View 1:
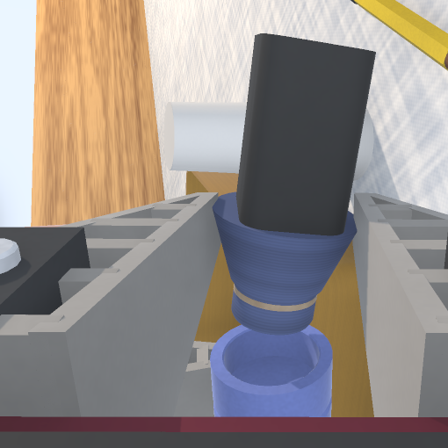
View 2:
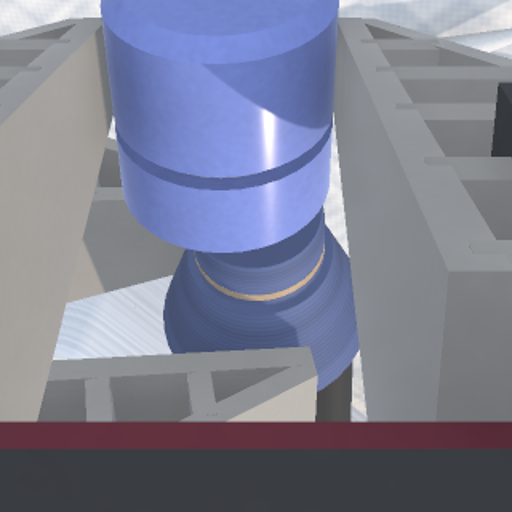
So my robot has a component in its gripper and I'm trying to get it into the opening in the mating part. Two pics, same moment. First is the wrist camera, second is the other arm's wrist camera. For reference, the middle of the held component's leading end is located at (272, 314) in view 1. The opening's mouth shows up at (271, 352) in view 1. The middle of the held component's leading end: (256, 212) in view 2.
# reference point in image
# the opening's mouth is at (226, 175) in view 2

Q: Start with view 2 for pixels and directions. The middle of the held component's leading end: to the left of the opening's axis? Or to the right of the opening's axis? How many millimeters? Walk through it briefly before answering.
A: Tip at (256, 212), opening at (226, 175)
Gap along the axis ≈ 5.9 mm
Pushed straight in, it lands at (256, 172)
Its miss has a component of 29.8 px to the right
Scale that way ≈ 9.41 px/mm
Offset = 29.8 / 9.41 = 3.2 mm
Final answer: right, 3.2 mm
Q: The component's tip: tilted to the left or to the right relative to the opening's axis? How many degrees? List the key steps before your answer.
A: Tip at (256, 212)
20 mm back along its center line: (265, 308)
If it were straight, that would be at (257, 330)
The difference has a component of 9.0 px to the right
At about 8.06 px/mm, that's 9.0 / 8.06 = 1.1 mm
Its back end leans asin(1.1 / 20) = 3° that way, so its tip points to the left
Final answer: left, 3°
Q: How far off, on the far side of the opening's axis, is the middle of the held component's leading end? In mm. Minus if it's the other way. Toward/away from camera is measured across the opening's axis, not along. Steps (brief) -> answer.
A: View 2: tip at (256, 212), opening at (226, 175)
View 1: tip at (272, 314), opening at (271, 352)
Let g be the gap along the axis, d the offset away from view 2's camera, and s the offset to the right in view 2
s ≈ 3.2 mm
In view 2 it looks 4.1 mm out along the axis: 0.74 g - 0.67 d + 0.01 s = 4.1
In view 1 it looks 0.2 mm across the axis (right is positive): 1.0 d - 0.07 s = 0.2
Solving: g = 5.9 mm, d = 0.4 mm
Final answer: 0.4
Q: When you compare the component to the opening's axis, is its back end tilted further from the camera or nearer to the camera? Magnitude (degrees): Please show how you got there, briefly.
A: Tip at (256, 212)
20 mm back along its center line: (265, 308)
If it were straight, that would be at (257, 330)
The difference has a component of 20.4 px further from the camera
At about 6.5 px/mm, that's 20.4 / 6.5 = 3.1 mm
Its back end leans asin(3.1 / 20) = 9° that way, so its tip points nearer to the camera
Final answer: further, 9°
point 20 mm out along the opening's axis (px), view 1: (269, 251)
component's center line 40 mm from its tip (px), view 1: (304, 92)
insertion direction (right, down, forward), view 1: [-0.01, 0.94, 0.34]
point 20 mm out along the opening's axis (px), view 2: (230, 301)
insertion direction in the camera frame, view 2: [0.00, -0.82, -0.57]
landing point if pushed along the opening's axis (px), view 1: (272, 341)
